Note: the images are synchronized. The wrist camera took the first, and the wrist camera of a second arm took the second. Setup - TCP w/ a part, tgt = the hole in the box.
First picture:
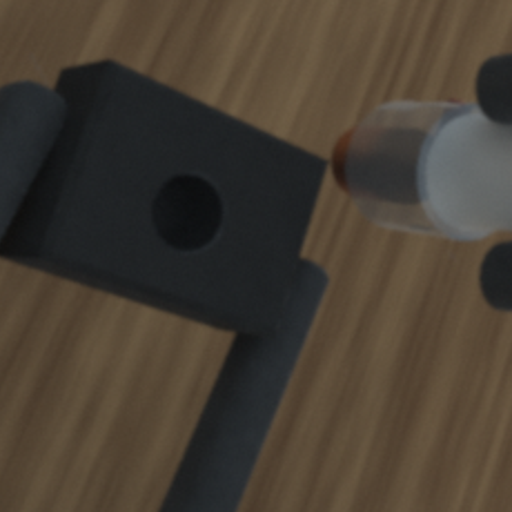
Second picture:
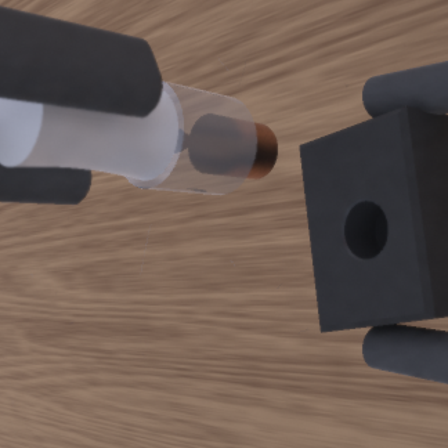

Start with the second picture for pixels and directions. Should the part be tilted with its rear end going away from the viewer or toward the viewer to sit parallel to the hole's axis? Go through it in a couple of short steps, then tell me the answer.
Tip at (258, 151)
30 mm back along its center line: (112, 128)
If it were straight, that would be at (102, 133)
The difference has a component of 9.0 px toward the viewer
At about 3.5 px/mm, that's 9.0 / 3.5 = 2.6 mm
Its rear end leans asin(2.6 / 30) = 5° that way, so its tip points away from the viewer
Answer: Away

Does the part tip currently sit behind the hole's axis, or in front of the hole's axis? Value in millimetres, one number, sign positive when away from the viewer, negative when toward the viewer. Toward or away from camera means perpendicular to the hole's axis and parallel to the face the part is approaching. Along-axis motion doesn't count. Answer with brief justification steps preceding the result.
The second picture: tip at (258, 151), hole at (364, 230)
The first picture: tip at (360, 161), hole at (189, 212)
Let g be the gap along the axis, d the offset away from the second picture's camera, and s the offset downward in the second picture
s ≈ -12.4 mm
In the second picture it looks 19.0 mm out along the axis: 0.67 g + 0.74 d + 0.05 s = 19.0
In the first picture it looks -7.2 mm across the axis (down is positive): -0.83 d - 0.56 s = -7.2
Solving: g = 10.5 mm, d = 17.0 mm
Answer: 17.0

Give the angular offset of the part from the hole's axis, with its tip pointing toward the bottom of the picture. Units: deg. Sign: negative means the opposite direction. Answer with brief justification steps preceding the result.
Tip at (258, 151)
30 mm back along its center line: (112, 128)
If it were straight, that would be at (102, 133)
The difference has a component of 5.3 px toward the top of the picture
At about 6.83 px/mm, that's 5.3 / 6.83 = 0.8 mm
Its rear end leans asin(0.8 / 30) = 2° that way, so its tip points toward the bottom of the picture
Answer: 2
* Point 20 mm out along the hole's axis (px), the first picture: (272, 213)
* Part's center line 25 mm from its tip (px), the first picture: (478, 173)
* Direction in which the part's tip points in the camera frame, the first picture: [-0.66, -0.06, 0.75]
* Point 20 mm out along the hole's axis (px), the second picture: (277, 228)
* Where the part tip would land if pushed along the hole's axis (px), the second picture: (301, 156)
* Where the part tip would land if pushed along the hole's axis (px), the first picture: (316, 163)

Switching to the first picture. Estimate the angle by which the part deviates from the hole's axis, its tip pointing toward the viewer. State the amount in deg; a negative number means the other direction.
-2

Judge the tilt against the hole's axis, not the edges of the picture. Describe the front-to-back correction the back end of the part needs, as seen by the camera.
Leaning away from the camera
